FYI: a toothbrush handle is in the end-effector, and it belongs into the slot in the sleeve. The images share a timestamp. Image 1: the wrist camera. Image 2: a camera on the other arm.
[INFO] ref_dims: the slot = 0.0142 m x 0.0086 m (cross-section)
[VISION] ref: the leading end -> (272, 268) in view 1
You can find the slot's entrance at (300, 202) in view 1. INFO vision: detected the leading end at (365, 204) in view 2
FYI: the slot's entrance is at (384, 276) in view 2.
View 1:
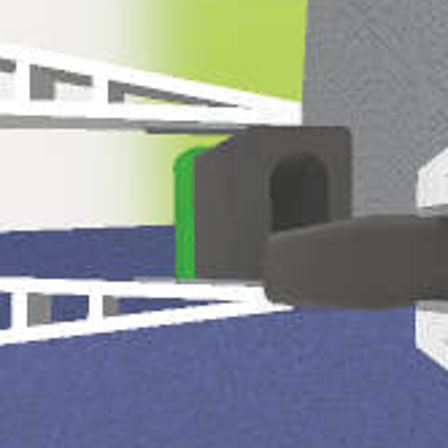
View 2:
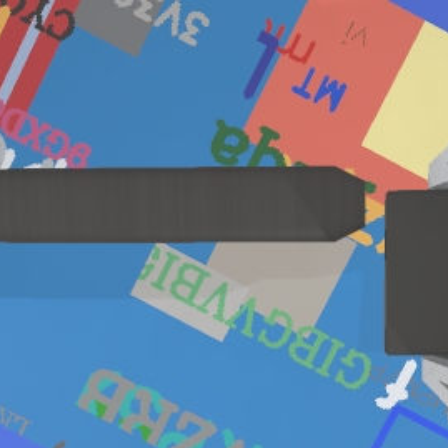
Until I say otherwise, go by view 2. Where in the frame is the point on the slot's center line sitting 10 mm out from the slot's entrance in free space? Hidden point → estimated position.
(312, 277)
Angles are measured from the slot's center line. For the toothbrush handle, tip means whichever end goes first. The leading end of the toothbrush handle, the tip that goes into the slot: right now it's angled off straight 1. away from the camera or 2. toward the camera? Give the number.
1
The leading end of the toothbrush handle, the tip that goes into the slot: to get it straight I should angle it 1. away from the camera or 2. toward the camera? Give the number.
2
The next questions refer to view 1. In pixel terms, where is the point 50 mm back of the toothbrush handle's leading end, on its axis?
(388, 262)
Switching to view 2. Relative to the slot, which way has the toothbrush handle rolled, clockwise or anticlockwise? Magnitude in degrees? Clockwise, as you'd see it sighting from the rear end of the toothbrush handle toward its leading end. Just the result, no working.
Clockwise, 3 degrees
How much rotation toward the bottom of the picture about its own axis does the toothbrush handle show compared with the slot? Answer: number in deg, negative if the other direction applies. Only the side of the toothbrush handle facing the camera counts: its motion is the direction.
3
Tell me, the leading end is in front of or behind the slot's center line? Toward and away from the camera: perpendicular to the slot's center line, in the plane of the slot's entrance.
In front
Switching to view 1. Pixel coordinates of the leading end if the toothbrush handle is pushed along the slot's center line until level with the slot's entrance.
(267, 269)
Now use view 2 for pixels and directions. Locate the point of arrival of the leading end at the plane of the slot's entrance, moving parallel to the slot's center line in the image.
(385, 203)
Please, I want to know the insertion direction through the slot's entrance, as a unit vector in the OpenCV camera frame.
[1.00, 0.00, -0.09]
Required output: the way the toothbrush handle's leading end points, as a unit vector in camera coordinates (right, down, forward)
[1.00, 0.01, -0.06]
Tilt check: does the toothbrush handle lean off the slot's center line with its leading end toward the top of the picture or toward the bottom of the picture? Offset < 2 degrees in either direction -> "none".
none
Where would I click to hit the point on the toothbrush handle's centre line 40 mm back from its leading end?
(65, 205)
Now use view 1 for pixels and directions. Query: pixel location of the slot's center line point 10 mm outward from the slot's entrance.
(321, 197)
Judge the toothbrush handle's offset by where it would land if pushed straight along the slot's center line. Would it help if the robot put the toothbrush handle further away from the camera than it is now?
Yes
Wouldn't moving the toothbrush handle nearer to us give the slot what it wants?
No
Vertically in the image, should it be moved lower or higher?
Higher
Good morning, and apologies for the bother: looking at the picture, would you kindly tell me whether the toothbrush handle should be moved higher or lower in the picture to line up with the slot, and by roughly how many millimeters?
Higher, by 8.2 mm
